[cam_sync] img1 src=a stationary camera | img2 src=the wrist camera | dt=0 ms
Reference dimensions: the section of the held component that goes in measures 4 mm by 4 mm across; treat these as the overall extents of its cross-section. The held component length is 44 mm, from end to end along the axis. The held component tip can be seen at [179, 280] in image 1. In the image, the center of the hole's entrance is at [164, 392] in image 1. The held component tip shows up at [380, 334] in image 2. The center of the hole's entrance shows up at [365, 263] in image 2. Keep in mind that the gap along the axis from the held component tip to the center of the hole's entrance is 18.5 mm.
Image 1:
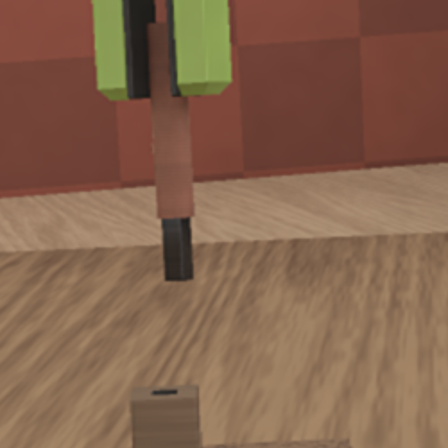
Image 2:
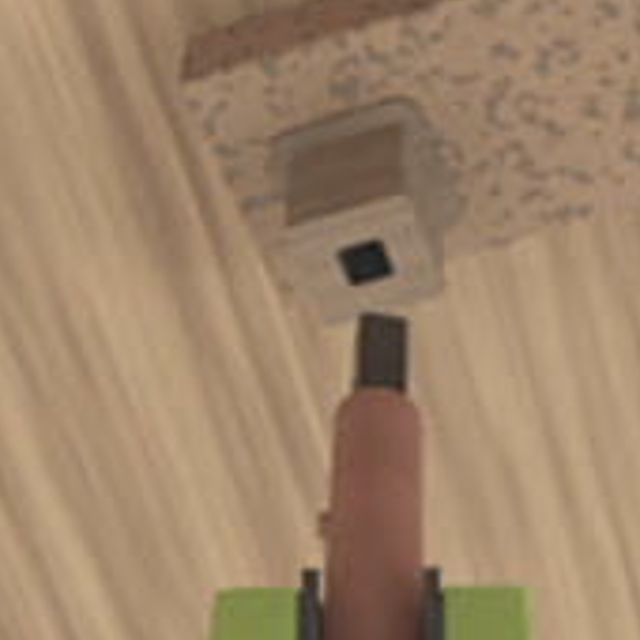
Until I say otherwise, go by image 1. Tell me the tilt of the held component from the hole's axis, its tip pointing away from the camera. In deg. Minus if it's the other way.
-4
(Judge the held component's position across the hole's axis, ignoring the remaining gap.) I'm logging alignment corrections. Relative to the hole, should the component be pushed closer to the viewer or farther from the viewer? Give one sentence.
It should be pushed closer to the viewer.
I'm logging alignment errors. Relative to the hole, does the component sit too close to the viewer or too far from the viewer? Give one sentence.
It sits too far from the viewer.
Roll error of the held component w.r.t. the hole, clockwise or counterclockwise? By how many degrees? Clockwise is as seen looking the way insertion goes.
clockwise, 29°
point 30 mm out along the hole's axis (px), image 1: [154, 219]
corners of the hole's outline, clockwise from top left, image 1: [152, 390], [177, 389], [176, 394], [151, 395]
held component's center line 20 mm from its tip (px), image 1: [173, 164]
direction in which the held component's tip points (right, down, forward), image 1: [0.06, 0.99, 0.12]
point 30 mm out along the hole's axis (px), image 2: [364, 503]
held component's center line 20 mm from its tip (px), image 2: [375, 501]
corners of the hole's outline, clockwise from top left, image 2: [333, 250], [380, 236], [397, 274], [350, 288]
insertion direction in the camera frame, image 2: [-0.03, -0.42, 0.91]
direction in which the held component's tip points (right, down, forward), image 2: [-0.01, -0.36, 0.93]
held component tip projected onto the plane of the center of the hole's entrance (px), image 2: [379, 199]
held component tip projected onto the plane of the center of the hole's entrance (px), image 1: [185, 384]
